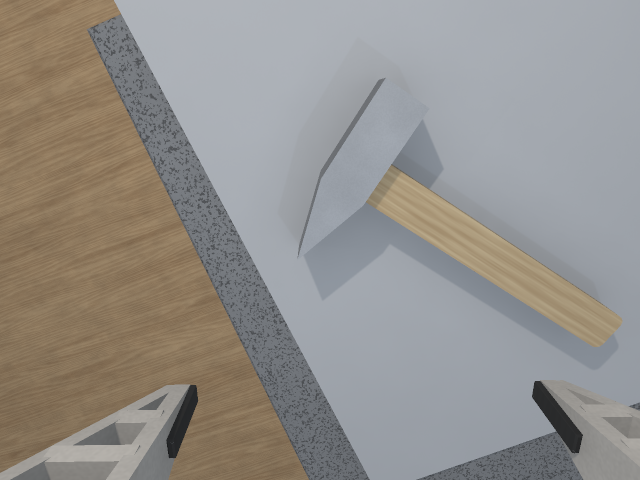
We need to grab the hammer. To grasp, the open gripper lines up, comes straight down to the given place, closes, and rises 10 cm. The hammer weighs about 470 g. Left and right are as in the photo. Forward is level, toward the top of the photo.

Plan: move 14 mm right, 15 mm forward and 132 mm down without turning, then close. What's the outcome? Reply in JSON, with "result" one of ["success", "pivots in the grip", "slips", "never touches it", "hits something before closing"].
{"result": "never touches it"}
